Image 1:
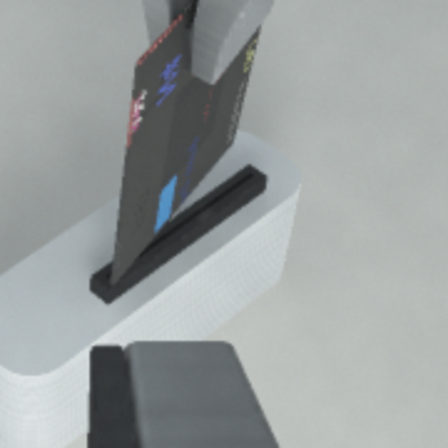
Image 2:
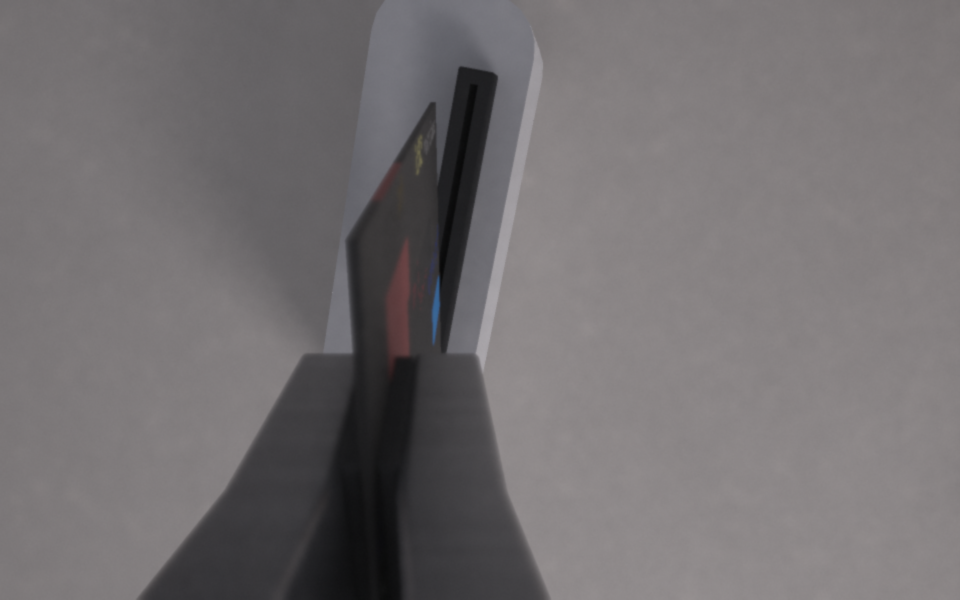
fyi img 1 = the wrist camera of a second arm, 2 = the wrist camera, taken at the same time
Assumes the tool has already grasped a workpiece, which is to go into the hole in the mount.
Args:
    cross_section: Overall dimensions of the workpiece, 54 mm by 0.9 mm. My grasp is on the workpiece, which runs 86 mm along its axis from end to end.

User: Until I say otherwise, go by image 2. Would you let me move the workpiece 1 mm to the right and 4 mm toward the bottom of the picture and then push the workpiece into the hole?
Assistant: No. That move goes the wrong way. Tilt the workpiece's tail end 7° to the left and 9° toward the top of the picture, pivoting on its tip. Turn it 10° clockwise, as seen from its tail end. Shift the workpiece 1 mm to the right and 4 mm toward the top of the picture. Then slide it straight in.
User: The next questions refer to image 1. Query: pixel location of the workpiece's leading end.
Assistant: (173, 211)
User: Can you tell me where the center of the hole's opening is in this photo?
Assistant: (182, 224)
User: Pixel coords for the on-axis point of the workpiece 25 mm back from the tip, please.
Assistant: (184, 155)
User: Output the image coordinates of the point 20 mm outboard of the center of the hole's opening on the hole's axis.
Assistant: (189, 168)
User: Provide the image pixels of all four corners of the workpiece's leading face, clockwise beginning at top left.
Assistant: (227, 145), (230, 146), (116, 282), (113, 280)
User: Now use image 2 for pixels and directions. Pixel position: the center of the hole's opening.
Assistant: (447, 230)
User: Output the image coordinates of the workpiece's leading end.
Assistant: (436, 253)
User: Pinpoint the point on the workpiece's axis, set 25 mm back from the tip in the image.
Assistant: (427, 301)
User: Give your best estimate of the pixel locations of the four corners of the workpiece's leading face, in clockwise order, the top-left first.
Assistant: (430, 110), (436, 110), (441, 379), (436, 379)
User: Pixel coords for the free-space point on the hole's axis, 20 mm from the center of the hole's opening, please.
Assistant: (427, 243)
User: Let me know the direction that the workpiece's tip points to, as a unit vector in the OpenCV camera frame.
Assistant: [0.00, -0.35, 0.94]
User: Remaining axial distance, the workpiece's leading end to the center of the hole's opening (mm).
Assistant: 7 mm
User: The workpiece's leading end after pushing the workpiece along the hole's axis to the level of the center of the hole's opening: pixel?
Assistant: (443, 248)
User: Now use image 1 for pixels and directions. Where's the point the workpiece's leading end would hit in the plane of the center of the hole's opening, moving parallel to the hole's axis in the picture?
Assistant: (171, 230)
